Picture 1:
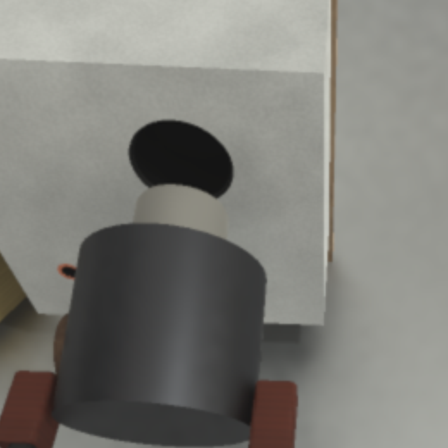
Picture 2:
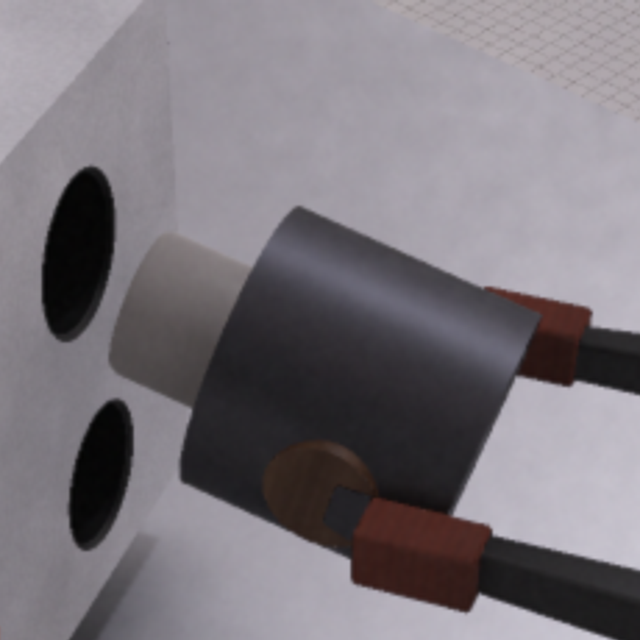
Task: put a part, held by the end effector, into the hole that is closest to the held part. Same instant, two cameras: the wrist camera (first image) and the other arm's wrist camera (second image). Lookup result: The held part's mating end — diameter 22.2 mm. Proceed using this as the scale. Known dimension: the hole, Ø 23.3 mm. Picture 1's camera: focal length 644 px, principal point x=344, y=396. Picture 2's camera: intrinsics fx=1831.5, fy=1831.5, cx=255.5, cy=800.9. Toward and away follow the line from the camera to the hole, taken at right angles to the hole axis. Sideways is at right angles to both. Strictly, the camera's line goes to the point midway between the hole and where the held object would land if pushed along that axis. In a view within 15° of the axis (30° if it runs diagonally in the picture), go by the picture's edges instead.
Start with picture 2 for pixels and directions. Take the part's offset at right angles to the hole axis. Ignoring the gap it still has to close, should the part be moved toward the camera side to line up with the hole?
Yes
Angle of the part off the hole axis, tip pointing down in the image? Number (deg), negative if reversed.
-11.5
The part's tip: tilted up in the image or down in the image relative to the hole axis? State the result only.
up
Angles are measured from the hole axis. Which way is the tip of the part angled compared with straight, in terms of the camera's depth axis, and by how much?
Toward the camera, 8.8°
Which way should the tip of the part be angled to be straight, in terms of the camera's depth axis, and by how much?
Away from the camera, 8.8°
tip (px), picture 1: x=183, y=210
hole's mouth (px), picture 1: x=181, y=164
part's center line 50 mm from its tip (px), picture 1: x=159, y=406
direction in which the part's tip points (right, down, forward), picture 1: [0.04, -0.96, 0.28]
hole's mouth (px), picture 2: x=79, y=255
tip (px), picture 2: x=140, y=301
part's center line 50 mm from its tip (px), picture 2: x=447, y=441
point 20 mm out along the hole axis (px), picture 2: x=206, y=283
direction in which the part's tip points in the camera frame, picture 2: [-0.90, -0.42, 0.05]
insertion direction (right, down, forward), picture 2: [-0.93, -0.27, 0.25]
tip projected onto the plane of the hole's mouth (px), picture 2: x=85, y=288
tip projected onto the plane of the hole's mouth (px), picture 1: x=188, y=184
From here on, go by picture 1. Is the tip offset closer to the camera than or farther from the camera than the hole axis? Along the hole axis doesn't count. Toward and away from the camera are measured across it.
farther
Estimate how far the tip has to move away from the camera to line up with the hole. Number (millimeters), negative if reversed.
-6
